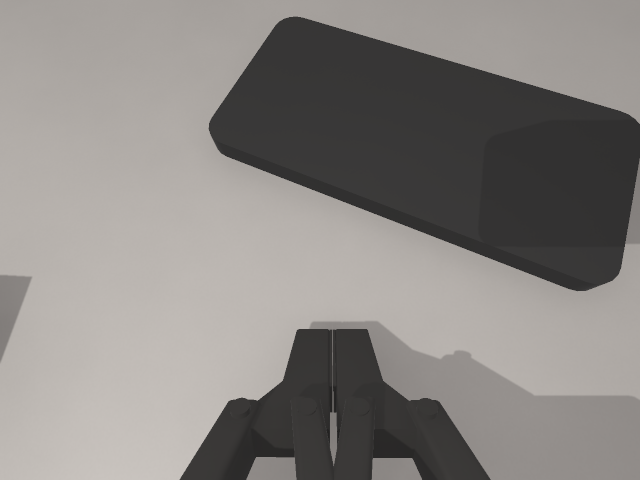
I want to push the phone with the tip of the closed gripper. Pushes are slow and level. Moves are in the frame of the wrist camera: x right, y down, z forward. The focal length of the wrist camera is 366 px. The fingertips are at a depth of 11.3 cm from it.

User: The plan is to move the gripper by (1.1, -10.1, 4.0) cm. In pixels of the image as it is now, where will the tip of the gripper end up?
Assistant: (354, 72)

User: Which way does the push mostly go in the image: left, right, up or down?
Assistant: up

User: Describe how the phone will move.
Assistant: It slides, and turns clockwise by about 40° (seen from above).
